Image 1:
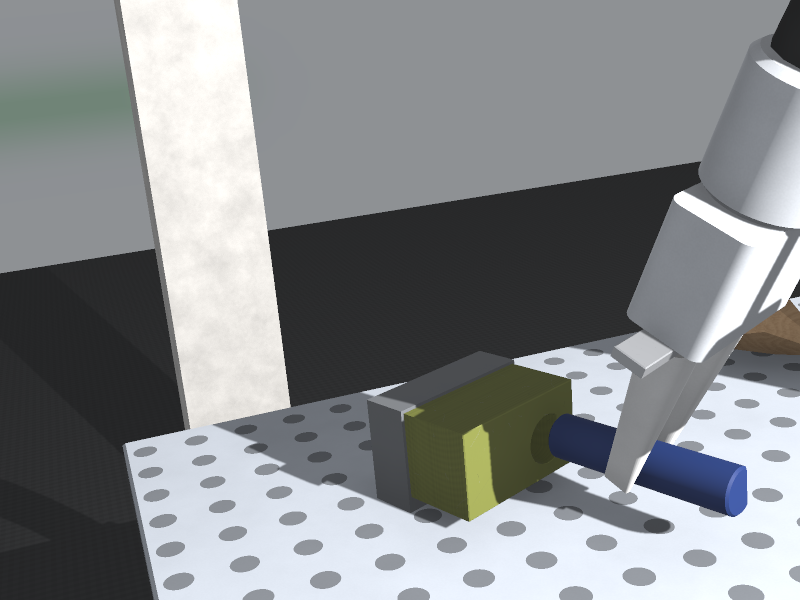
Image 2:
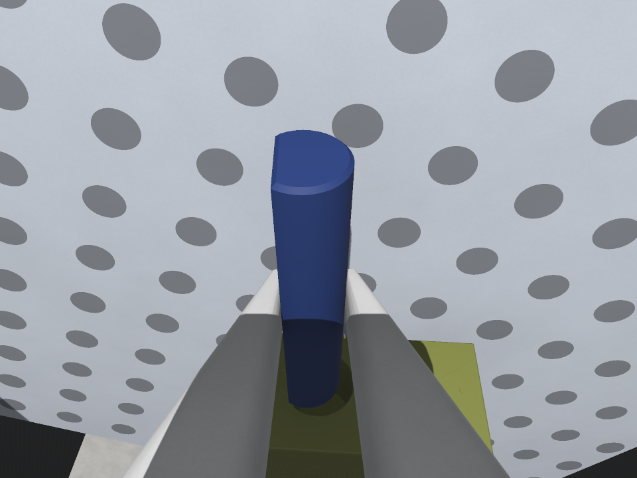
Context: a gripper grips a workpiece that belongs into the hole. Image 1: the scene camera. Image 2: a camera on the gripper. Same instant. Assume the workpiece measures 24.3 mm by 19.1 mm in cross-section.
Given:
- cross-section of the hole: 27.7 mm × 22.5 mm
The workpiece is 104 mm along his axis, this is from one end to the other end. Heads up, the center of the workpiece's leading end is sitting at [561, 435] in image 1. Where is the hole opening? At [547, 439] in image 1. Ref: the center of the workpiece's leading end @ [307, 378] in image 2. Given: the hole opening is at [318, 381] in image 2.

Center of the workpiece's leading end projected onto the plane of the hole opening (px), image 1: [551, 432]
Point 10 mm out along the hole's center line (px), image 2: [318, 368]

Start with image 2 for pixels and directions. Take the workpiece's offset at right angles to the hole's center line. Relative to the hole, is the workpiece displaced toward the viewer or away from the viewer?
Toward the viewer

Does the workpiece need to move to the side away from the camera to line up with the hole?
Yes

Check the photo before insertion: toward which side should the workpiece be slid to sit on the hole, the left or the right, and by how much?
The right, 4.1 mm
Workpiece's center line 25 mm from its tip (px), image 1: [599, 447]

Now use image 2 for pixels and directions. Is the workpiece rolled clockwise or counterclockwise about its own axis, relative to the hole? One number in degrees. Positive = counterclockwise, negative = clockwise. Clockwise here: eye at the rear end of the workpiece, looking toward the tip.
4

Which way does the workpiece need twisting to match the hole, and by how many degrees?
Clockwise, 4°
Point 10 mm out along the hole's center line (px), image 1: [562, 443]
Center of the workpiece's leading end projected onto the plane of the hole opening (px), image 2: [308, 387]
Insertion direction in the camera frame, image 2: [0.00, 0.70, 0.72]
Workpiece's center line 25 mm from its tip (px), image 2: [306, 342]
